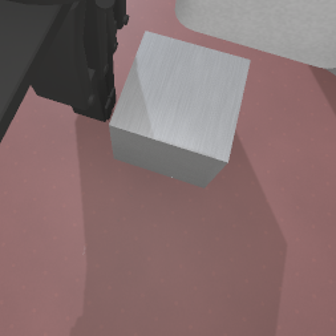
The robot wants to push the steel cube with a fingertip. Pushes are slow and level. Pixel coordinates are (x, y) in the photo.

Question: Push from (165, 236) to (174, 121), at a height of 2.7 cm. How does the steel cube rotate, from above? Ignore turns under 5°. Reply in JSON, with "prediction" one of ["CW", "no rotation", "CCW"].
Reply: {"prediction": "no rotation"}
